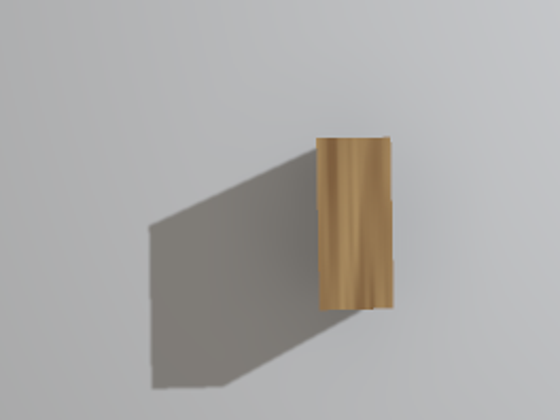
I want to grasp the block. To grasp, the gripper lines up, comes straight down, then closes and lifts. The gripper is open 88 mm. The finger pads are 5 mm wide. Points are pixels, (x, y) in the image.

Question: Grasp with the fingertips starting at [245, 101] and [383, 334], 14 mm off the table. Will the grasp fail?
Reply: Yes.
